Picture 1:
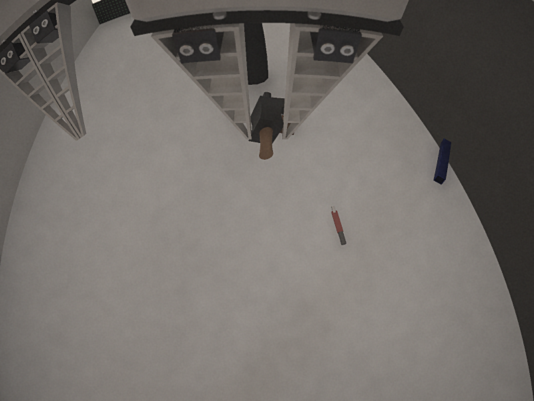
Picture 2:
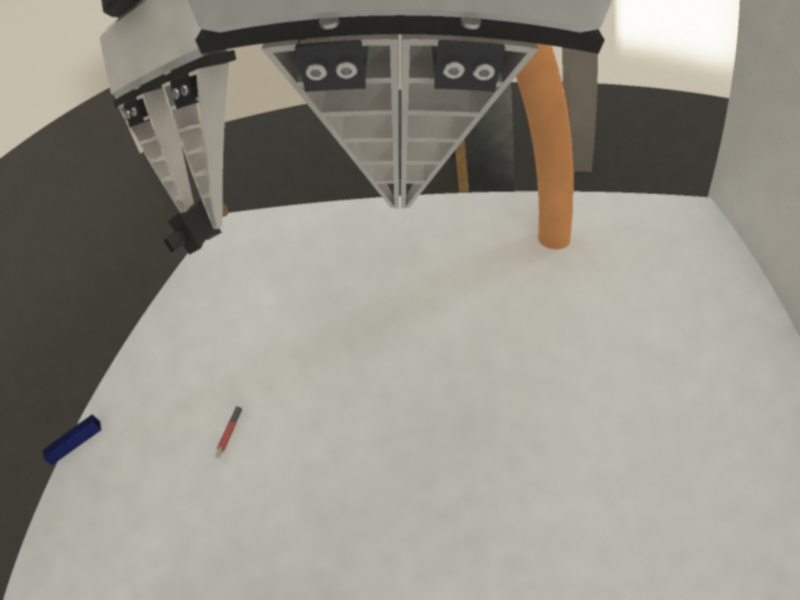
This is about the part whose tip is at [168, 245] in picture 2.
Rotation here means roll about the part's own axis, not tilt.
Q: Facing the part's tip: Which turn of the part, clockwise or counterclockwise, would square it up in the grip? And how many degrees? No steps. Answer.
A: clockwise, 19 degrees

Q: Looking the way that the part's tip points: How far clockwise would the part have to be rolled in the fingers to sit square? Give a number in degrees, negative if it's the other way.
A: -19

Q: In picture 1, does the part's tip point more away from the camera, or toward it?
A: away

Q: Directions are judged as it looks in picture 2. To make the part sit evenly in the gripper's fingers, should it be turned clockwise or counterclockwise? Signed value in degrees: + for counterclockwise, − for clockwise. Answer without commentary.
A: -19

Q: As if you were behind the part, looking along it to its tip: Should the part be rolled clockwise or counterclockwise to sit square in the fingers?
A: counterclockwise
